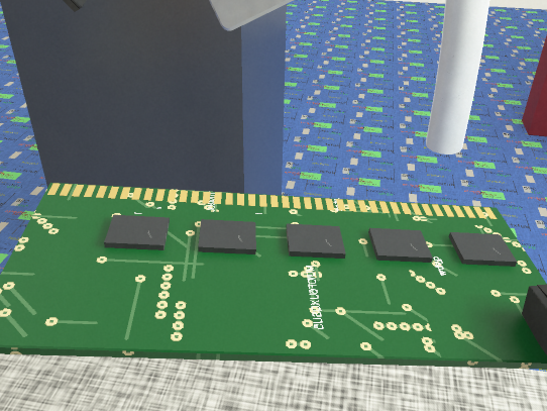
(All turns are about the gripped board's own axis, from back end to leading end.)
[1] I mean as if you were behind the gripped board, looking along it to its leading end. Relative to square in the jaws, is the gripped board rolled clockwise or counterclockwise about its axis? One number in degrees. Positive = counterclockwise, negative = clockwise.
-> -5
